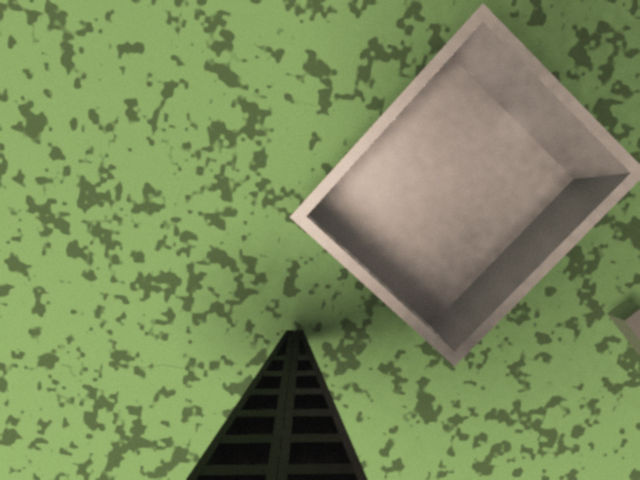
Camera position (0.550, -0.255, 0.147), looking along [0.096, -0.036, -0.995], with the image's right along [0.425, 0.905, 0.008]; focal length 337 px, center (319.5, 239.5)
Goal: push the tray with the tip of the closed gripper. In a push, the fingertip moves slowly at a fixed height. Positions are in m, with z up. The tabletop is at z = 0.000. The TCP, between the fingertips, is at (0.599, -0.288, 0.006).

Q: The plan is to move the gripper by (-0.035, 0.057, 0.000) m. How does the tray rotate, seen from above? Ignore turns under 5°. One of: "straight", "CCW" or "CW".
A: CW

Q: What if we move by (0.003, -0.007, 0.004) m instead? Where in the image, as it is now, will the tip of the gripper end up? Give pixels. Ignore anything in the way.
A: (283, 355)
